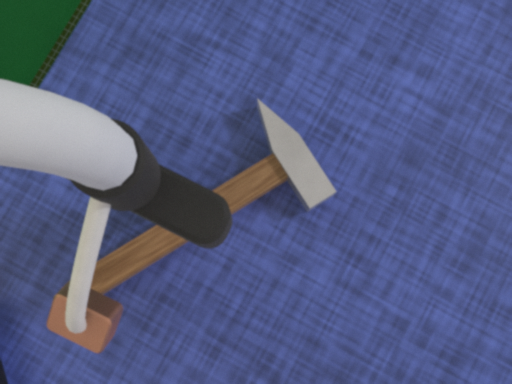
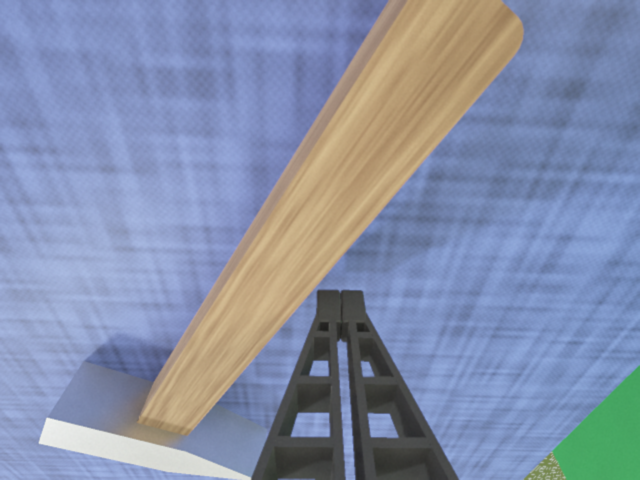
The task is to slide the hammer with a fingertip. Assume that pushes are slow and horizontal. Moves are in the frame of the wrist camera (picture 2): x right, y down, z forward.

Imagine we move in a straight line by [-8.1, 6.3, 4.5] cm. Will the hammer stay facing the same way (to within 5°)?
No.
